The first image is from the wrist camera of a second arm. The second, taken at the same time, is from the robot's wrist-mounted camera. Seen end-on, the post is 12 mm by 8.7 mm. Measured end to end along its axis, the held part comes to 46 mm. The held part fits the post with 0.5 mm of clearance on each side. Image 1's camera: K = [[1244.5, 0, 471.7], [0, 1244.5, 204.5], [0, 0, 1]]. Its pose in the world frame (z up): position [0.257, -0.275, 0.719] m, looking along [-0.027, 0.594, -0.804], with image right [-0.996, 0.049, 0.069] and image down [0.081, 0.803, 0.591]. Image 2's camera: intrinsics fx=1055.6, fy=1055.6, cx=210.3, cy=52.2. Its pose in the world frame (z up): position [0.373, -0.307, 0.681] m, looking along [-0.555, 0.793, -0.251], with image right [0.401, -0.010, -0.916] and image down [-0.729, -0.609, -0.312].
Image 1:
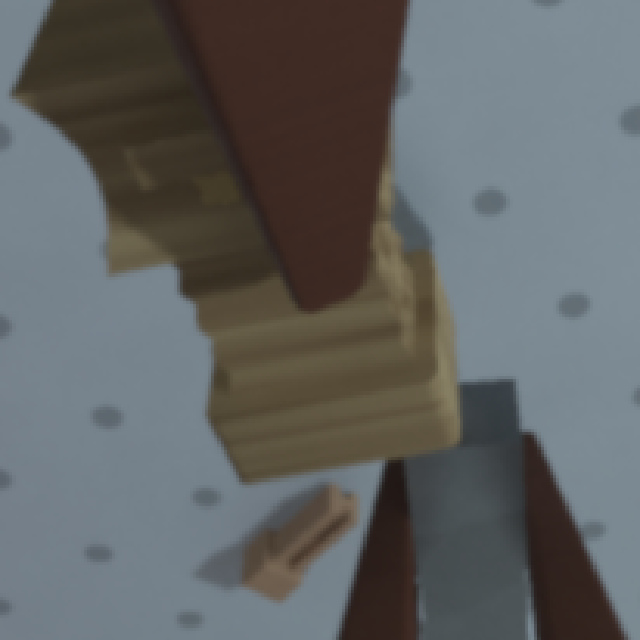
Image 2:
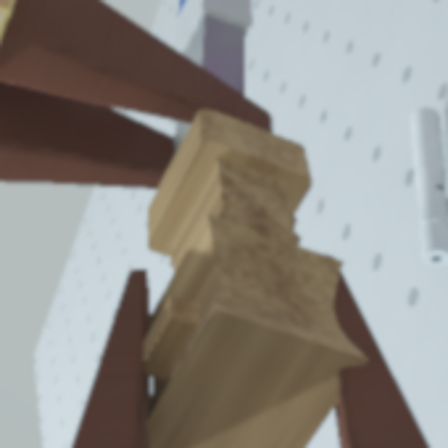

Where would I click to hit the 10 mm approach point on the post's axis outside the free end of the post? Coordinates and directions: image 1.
x=455, y=345

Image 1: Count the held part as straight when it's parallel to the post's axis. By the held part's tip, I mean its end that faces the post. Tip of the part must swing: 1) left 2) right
1

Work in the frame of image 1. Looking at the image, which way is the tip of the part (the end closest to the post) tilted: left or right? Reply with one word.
right

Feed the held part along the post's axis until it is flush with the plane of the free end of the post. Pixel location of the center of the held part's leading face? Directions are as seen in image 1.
x=356, y=430

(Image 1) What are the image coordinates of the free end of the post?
x=460, y=414

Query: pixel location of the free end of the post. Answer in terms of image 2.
x=205, y=202

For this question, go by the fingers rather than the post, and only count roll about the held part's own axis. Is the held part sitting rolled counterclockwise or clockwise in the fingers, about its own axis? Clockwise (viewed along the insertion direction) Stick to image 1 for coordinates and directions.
clockwise

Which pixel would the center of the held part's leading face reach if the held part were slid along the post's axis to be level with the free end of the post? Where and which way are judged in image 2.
x=225, y=157

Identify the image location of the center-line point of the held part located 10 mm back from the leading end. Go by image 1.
x=322, y=325

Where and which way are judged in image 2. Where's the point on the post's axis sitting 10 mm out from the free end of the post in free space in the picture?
x=203, y=246

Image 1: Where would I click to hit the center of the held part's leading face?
x=351, y=396

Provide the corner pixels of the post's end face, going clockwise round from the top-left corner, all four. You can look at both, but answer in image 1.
x=401, y=387, x=514, y=378, x=522, y=442, x=403, y=451

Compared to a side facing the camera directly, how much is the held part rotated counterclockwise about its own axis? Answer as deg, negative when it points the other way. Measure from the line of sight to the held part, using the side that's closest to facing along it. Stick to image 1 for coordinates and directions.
-18

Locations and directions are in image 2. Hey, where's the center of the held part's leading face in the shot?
x=225, y=179

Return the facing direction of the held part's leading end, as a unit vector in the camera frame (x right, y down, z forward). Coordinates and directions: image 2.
[-0.05, -0.47, 0.88]

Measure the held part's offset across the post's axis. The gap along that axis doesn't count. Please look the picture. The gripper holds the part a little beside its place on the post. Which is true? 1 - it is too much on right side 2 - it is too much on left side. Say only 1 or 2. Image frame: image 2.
1
